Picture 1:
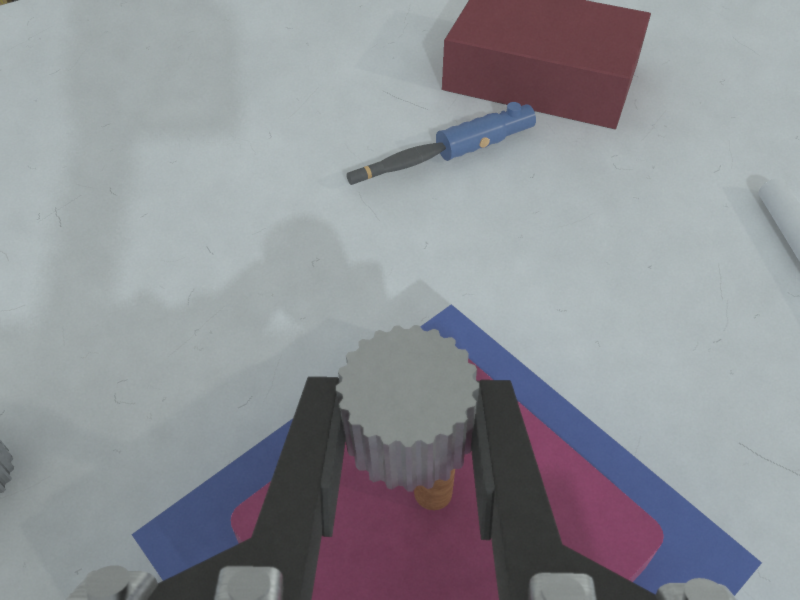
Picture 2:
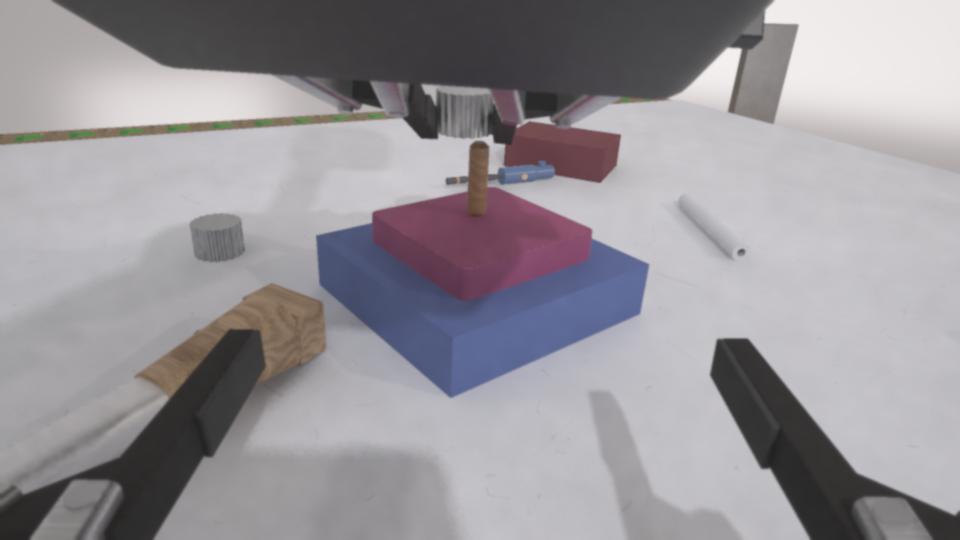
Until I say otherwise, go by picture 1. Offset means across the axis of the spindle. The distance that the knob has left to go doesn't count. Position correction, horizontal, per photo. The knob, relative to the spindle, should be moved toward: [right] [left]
Right

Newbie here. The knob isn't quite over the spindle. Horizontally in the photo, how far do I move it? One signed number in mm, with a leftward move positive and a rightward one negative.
-4.8 mm

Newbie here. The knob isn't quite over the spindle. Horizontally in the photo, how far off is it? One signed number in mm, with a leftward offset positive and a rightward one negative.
+4.8 mm

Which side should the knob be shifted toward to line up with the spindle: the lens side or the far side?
the far side

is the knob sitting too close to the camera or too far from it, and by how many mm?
too close to the camera, 4.6 mm

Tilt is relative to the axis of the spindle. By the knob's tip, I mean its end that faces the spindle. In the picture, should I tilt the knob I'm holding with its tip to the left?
Yes
